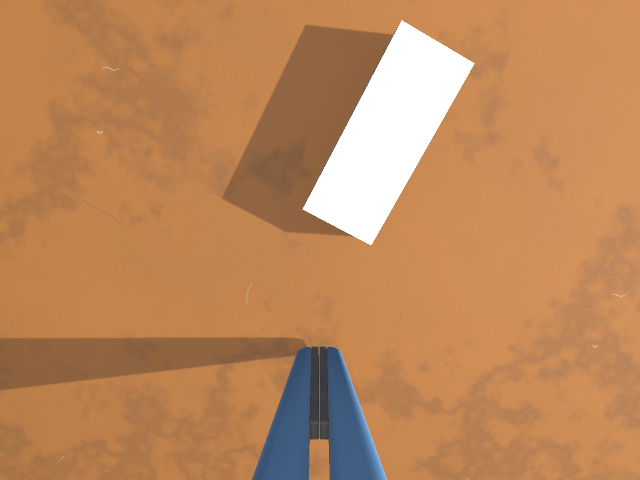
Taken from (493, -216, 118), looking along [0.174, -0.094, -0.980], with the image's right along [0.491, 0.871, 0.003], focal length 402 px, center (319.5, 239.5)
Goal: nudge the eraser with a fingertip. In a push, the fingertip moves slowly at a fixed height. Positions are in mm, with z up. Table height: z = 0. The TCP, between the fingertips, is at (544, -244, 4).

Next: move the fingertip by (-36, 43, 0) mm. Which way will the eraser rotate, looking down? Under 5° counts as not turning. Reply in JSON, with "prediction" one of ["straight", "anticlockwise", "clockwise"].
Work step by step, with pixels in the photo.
The push goes from (319, 353) to (388, 179).
In the photo, it goes mostly up.
The center of mass is at (382, 139).
The push's line passes right of the center of mass.
Pushing up, right of the center of mass, turns it counterclockwise.
Answer: {"prediction": "anticlockwise"}

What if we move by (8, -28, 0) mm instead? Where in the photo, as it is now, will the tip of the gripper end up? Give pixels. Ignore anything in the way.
(254, 415)

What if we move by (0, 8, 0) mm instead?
(342, 341)
